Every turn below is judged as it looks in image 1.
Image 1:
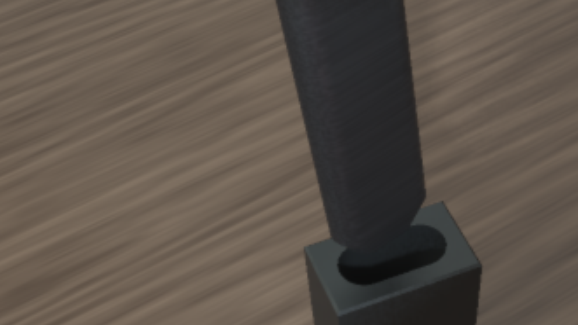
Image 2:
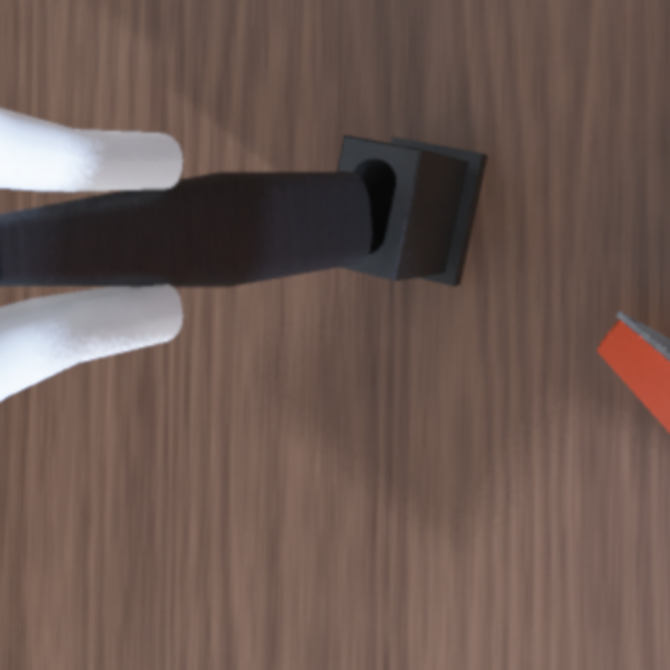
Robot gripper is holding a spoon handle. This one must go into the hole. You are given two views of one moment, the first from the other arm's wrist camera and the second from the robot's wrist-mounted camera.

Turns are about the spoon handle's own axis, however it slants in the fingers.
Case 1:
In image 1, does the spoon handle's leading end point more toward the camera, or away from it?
away

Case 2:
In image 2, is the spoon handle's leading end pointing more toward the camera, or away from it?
away

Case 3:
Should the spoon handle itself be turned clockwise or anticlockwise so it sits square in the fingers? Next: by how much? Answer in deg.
clockwise, 5°
